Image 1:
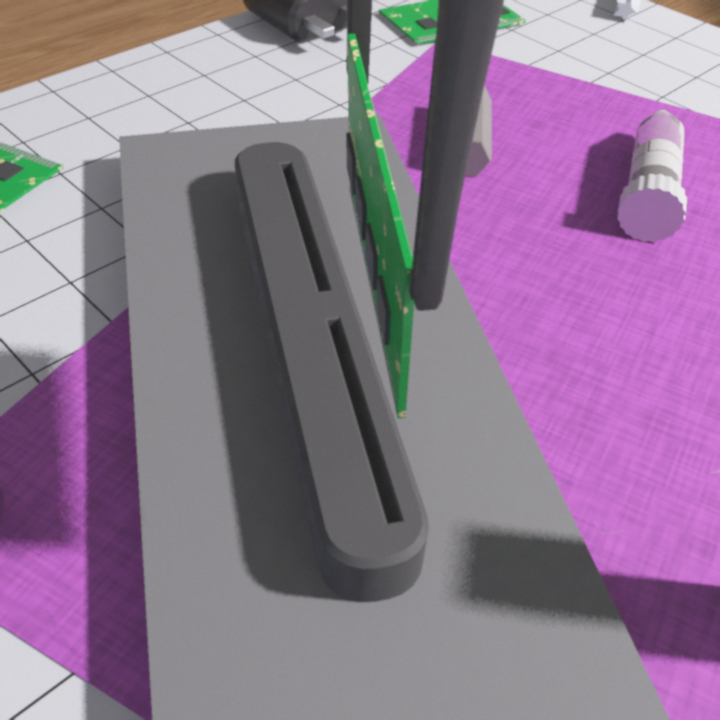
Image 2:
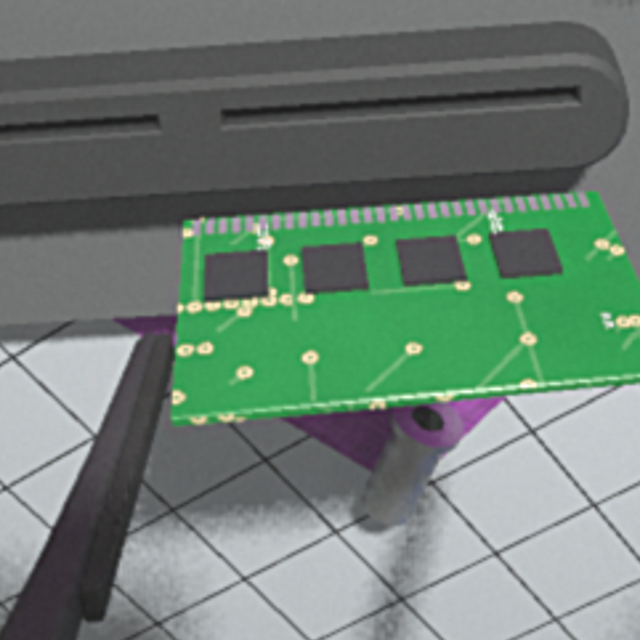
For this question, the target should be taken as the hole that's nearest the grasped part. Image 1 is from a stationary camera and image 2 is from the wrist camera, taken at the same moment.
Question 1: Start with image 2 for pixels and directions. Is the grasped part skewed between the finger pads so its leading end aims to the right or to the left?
Left

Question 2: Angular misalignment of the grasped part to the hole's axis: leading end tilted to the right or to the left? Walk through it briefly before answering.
Leading end at (394, 209)
30 mm back along its center line: (420, 340)
If it were straight, that would be at (392, 331)
The difference has a component of 28.6 px to the right
At about 7.46 px/mm, that's 28.6 / 7.46 = 3.8 mm
Its tail end leans asin(3.8 / 30) = 7° that way, so its leading end points to the left
Final answer: Left

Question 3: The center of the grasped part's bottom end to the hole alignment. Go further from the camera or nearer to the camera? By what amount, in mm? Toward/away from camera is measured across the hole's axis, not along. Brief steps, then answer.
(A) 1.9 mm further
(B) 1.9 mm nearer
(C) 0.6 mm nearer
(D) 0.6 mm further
Image 2: leading end at (394, 209), hole at (398, 107)
Image 1: leading end at (374, 292), hole at (360, 408)
Let g be the gap along the axis, d the offset away from image 2's camera, and s the offset to the right in image 2
s ≈ -0.3 mm
In image 2 it looks 15.8 mm out along the axis: 0.47 g + 0.88 d = 15.8
In image 1 it looks 25.0 mm out along the axis: 0.66 g - 0.13 d - 0.74 s = 25.0
Solving: g = 37.2 mm, d = -1.9 mm
Final answer: A

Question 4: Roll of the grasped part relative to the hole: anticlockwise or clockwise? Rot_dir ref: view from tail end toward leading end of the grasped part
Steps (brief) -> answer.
Across its leading end, its midline runs from (192, 223) to (589, 195)
Matched to the hole, that would run from (194, 236) to (590, 182)
So it's rolled about 4° clockwise
Final answer: Clockwise

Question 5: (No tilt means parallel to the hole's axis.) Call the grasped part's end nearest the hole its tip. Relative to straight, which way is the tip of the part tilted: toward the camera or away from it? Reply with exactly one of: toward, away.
toward

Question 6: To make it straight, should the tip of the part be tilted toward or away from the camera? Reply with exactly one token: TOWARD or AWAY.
AWAY
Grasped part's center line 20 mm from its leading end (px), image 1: (375, 224)
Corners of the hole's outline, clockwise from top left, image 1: (326, 319), (338, 317), (401, 519), (387, 522)
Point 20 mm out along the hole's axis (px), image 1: (363, 351)
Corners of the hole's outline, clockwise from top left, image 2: (219, 112), (578, 88), (578, 103), (222, 127)
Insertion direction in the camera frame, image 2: [0.00, -0.43, 0.90]
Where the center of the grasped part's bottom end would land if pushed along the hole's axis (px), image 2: (397, 98)
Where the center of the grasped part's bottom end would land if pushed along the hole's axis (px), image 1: (367, 407)
